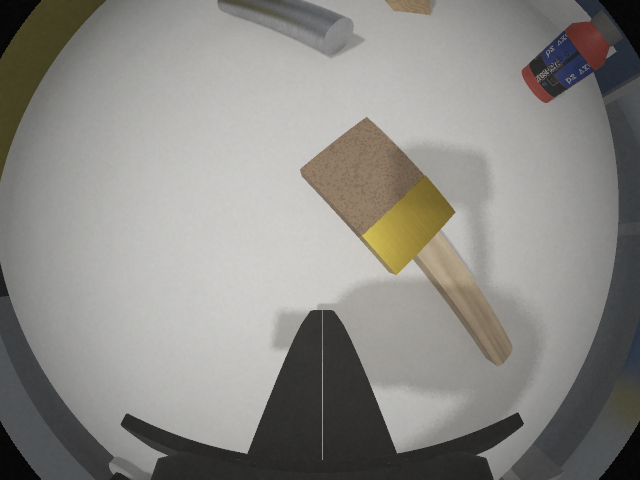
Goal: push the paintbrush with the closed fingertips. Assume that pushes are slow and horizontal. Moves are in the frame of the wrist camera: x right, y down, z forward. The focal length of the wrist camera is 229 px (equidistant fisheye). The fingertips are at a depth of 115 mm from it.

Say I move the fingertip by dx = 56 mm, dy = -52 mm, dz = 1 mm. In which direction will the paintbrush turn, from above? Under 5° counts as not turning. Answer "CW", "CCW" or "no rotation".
CW

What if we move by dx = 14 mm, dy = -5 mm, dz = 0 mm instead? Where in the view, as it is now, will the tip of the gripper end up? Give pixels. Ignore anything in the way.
[349, 303]

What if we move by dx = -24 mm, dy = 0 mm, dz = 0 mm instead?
[276, 311]

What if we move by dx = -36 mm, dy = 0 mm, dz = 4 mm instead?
[255, 308]
